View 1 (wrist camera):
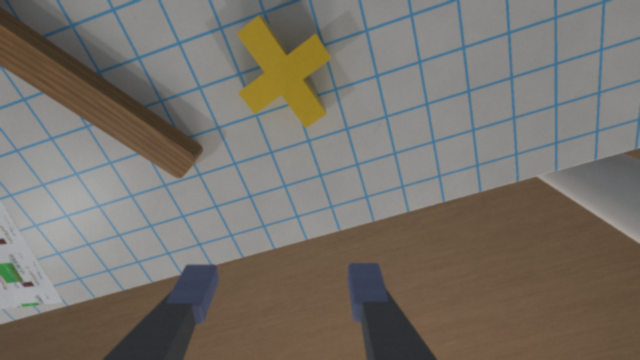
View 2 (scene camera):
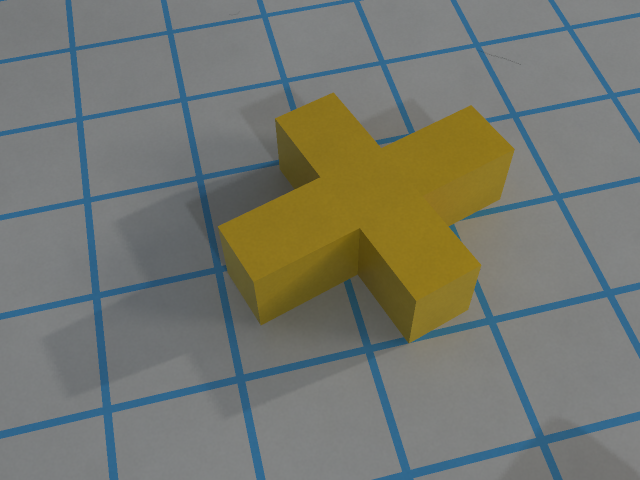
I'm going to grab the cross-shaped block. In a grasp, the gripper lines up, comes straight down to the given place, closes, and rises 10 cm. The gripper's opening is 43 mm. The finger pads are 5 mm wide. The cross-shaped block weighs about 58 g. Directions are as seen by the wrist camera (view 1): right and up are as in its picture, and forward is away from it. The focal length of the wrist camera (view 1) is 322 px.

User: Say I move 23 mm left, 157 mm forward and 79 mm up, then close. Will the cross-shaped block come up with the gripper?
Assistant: No.

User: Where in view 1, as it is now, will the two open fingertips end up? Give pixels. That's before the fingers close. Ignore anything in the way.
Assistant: [250, 121] and [302, 121]

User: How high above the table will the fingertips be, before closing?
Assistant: 13 mm
